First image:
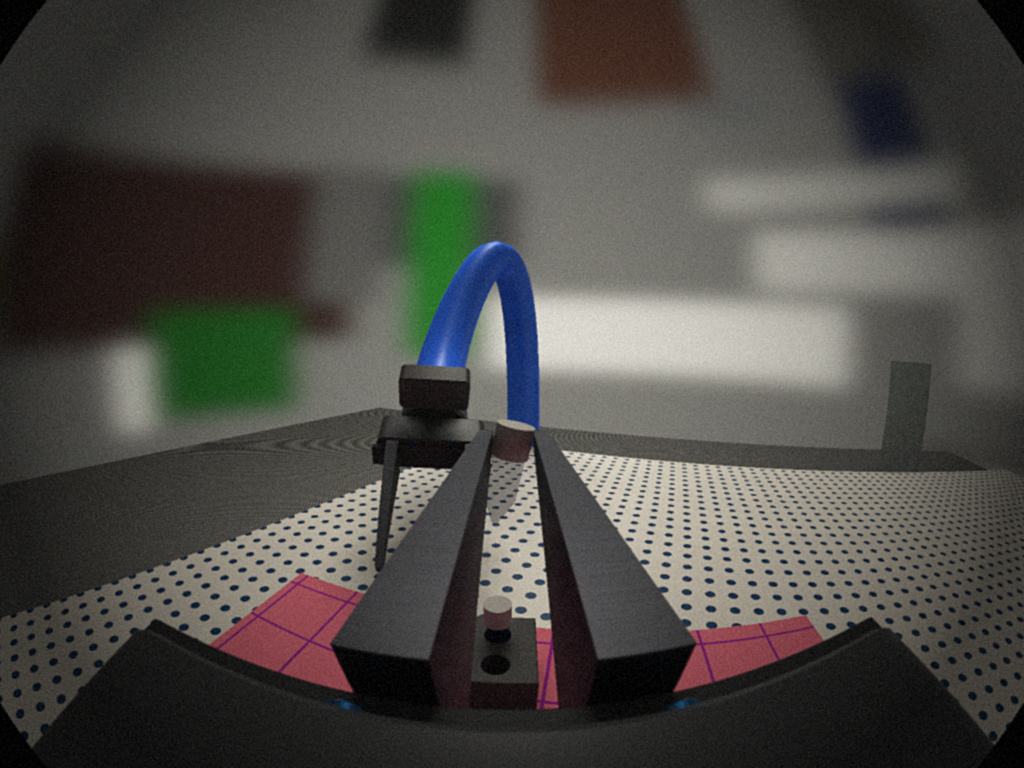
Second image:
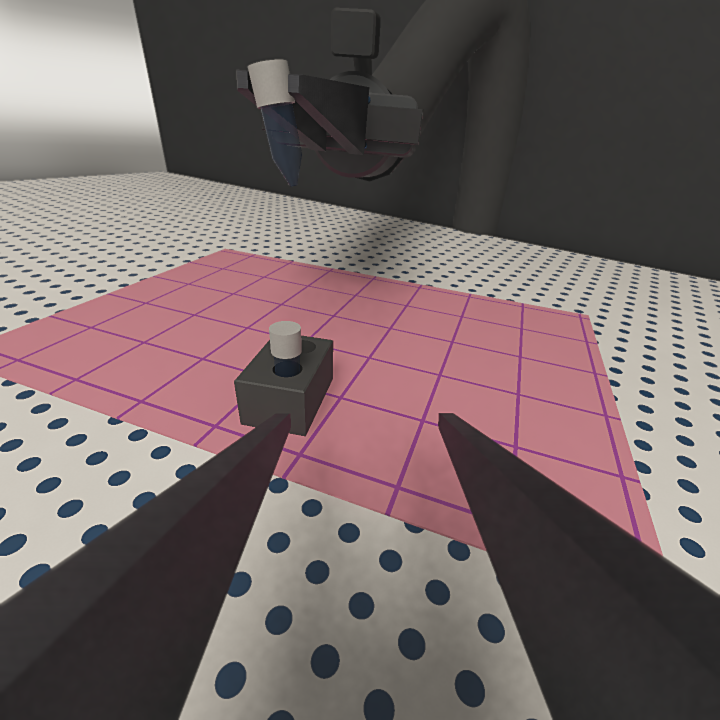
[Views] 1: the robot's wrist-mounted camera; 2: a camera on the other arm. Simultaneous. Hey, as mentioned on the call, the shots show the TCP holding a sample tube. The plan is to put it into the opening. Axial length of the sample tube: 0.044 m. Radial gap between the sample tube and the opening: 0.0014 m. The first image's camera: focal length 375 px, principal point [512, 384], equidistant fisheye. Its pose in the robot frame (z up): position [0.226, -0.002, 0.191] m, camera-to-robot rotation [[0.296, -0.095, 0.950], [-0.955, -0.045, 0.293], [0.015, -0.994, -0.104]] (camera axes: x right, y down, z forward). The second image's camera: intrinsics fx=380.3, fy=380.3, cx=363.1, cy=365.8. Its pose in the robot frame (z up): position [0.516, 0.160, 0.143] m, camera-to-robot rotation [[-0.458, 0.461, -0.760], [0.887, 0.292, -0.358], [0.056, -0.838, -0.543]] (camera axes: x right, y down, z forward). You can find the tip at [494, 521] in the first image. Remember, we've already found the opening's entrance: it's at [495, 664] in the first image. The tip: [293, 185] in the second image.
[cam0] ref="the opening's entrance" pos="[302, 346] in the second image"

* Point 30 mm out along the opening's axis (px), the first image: [495, 625]
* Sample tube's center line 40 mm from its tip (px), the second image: [270, 75]
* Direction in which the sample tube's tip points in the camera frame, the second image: [0.14, 0.84, 0.52]
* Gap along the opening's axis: 86.6 mm
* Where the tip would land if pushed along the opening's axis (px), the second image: [300, 351]
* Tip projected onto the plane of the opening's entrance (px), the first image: [495, 658]

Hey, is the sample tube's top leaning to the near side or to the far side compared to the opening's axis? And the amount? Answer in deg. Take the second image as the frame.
Far side, 3 degrees

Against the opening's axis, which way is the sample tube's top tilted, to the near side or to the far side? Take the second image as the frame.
Far side

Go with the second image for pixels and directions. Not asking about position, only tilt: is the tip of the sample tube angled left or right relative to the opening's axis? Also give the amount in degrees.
Right, 11 degrees

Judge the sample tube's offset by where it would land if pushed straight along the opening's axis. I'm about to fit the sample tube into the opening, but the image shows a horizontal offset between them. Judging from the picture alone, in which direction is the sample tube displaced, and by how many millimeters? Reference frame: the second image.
Left, 1.5 mm.

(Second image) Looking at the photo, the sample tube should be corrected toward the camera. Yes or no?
No

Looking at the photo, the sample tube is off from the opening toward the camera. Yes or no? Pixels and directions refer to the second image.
Yes
